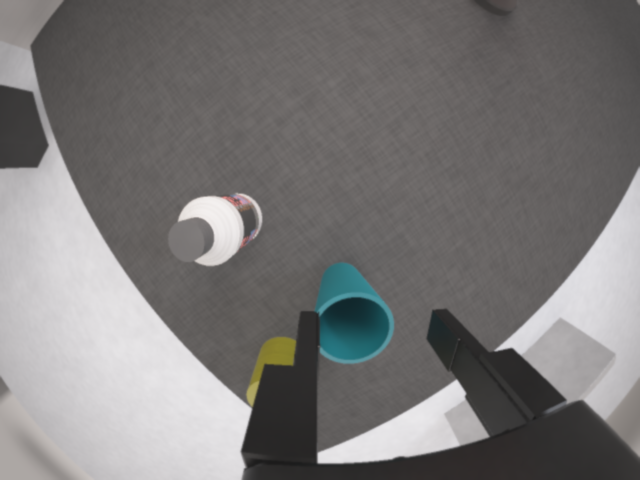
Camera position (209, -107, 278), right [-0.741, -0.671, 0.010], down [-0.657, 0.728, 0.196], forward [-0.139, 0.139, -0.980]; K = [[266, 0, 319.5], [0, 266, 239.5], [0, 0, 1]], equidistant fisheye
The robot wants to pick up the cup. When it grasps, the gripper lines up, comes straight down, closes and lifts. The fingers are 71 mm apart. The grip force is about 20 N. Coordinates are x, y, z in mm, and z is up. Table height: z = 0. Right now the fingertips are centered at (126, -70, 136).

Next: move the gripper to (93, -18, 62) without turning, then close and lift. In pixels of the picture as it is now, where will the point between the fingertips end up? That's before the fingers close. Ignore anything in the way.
(345, 343)

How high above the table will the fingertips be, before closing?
62 mm

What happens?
A finger catches its edge, and pushes it aside.

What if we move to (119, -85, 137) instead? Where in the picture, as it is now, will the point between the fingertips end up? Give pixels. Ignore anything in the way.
(402, 317)

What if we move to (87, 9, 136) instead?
(335, 418)

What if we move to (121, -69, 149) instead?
(385, 343)

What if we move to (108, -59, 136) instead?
(383, 353)

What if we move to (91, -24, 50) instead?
(349, 334)

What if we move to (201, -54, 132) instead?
(267, 266)

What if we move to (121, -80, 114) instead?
(385, 305)

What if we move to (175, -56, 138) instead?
(301, 295)
